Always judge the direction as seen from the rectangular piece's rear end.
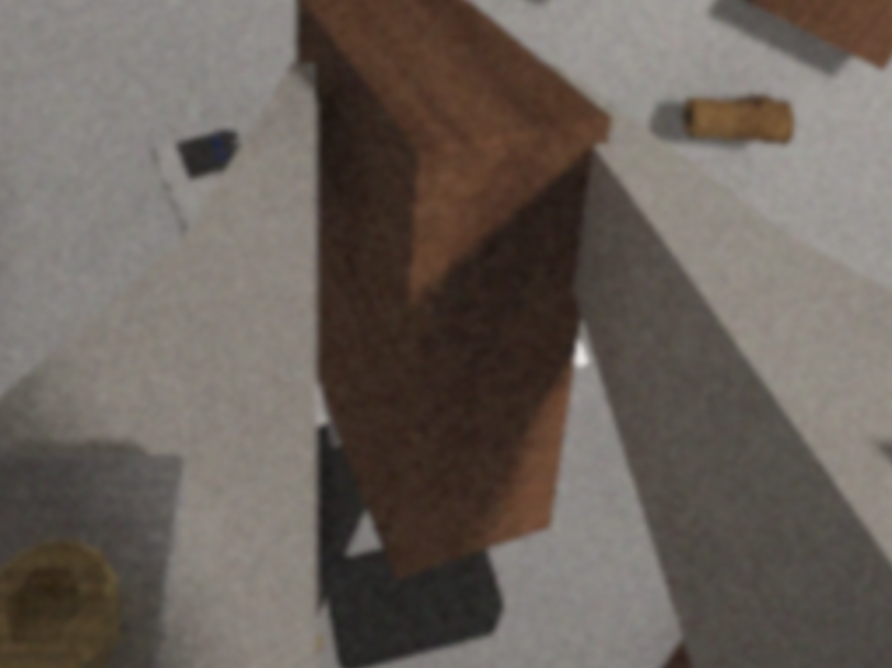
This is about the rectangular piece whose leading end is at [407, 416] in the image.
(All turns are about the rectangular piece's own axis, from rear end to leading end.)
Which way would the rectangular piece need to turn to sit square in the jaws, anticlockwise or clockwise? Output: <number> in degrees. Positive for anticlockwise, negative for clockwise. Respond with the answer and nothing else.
-18

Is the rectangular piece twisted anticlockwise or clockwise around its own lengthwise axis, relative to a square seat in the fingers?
anticlockwise
